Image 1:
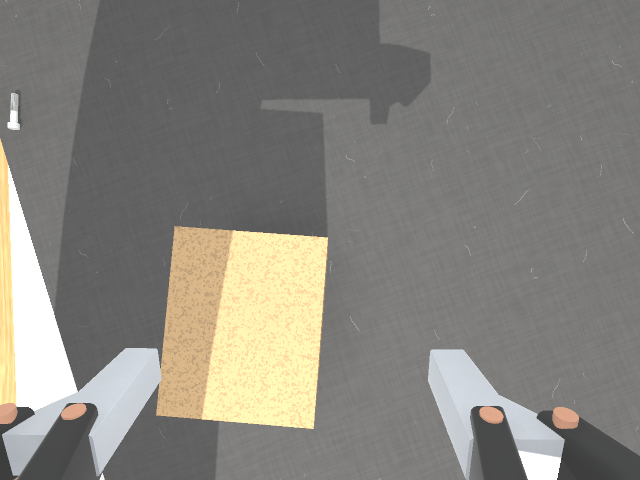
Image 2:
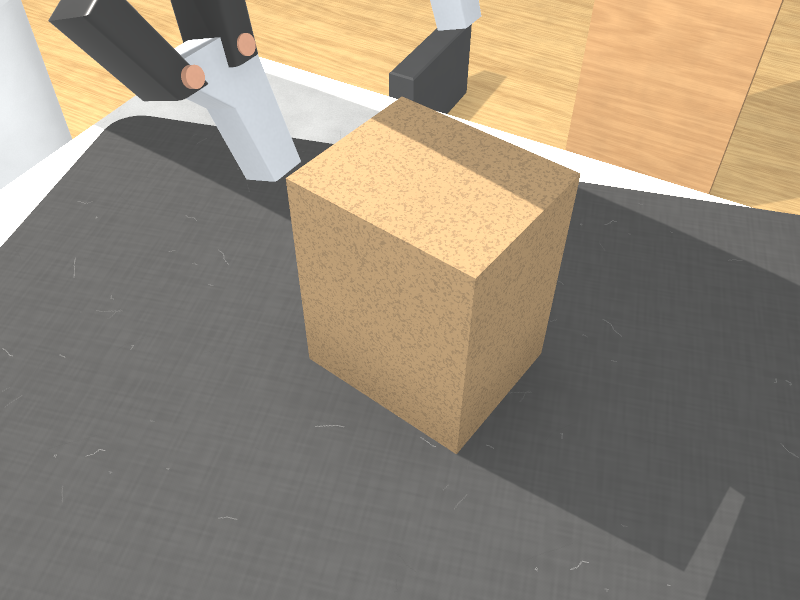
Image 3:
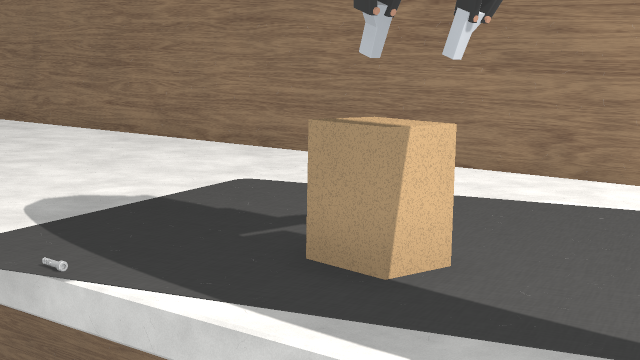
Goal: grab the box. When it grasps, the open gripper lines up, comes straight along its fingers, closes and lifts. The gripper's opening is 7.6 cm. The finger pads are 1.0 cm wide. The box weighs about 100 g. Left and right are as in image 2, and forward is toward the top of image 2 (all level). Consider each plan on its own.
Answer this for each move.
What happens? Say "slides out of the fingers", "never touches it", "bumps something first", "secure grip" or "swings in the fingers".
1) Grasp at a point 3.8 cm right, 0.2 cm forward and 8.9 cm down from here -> secure grip
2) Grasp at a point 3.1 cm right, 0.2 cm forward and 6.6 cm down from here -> secure grip
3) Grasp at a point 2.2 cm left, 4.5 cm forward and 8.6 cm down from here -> never touches it
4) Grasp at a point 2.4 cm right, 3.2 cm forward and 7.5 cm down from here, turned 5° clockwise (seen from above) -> bumps something first
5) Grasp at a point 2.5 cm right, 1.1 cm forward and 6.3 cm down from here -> secure grip
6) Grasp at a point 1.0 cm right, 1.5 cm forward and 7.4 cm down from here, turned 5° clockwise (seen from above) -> secure grip
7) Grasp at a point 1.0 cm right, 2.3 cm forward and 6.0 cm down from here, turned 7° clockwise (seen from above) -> secure grip
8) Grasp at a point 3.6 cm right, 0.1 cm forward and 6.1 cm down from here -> secure grip
